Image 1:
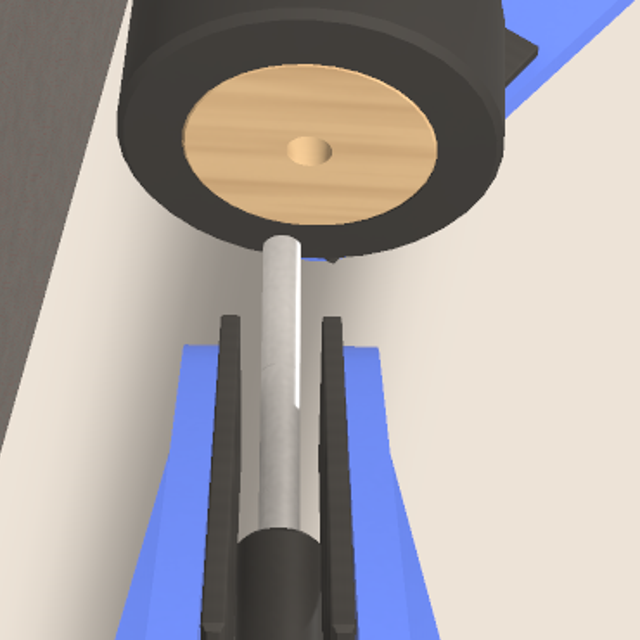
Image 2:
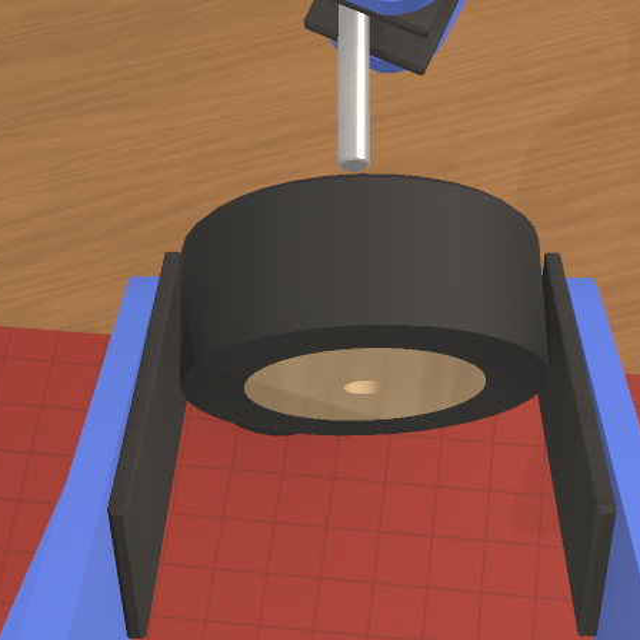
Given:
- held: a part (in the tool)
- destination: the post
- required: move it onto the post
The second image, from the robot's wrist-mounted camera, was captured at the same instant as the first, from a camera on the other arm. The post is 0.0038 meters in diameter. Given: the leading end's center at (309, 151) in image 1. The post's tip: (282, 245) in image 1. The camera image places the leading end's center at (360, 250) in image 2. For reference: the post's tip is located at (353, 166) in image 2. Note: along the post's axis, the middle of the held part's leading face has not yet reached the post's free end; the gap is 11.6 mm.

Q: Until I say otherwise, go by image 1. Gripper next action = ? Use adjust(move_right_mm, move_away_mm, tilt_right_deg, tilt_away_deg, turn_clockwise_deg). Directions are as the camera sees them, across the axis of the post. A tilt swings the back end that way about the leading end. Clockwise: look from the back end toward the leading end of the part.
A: adjust(-2.8, 0.9, -3, 2, 0)
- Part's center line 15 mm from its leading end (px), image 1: (316, 42)
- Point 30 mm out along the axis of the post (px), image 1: (284, 28)
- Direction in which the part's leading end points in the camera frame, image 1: [-0.06, 0.89, -0.46]
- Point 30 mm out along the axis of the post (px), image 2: (352, 411)
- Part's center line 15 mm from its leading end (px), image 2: (365, 374)
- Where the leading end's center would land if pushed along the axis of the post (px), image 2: (361, 156)
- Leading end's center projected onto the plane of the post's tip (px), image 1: (309, 239)

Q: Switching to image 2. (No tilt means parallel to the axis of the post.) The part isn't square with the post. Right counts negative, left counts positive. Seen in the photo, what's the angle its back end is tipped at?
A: -2°
